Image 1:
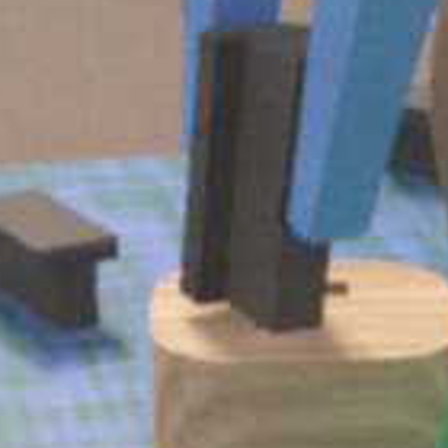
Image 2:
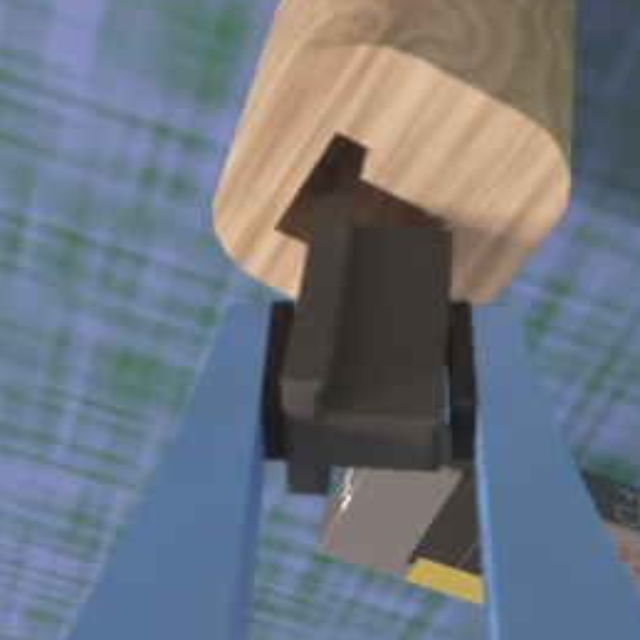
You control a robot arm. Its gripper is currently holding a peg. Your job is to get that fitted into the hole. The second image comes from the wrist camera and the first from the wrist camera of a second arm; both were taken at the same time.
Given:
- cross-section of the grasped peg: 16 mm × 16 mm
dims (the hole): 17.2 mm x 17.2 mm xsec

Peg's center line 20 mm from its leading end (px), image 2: x=373, y=353
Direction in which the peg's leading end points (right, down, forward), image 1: [-0.08, 0.90, 0.43]
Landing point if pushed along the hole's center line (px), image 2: x=387, y=244
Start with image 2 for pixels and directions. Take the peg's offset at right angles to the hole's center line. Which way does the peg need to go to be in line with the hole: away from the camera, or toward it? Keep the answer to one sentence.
It needs to go toward the camera.
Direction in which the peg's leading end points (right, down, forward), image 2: [0.07, -0.62, 0.78]
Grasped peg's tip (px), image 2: x=386, y=248
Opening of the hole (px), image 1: x=285, y=305
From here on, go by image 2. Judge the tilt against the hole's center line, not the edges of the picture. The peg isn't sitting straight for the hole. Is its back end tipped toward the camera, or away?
Toward
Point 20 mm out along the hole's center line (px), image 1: x=285, y=154
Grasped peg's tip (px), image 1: x=263, y=312
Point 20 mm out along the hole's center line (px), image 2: x=344, y=328
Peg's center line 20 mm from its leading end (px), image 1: x=278, y=159
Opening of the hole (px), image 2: x=367, y=213
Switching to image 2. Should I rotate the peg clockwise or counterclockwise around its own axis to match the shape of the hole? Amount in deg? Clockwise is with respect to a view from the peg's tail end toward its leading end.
29° clockwise
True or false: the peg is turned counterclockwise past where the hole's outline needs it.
True
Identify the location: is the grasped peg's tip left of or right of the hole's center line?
Right
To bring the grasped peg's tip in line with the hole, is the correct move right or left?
Left
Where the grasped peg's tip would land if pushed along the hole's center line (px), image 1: x=263, y=317
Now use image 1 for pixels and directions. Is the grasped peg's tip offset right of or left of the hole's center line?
Left
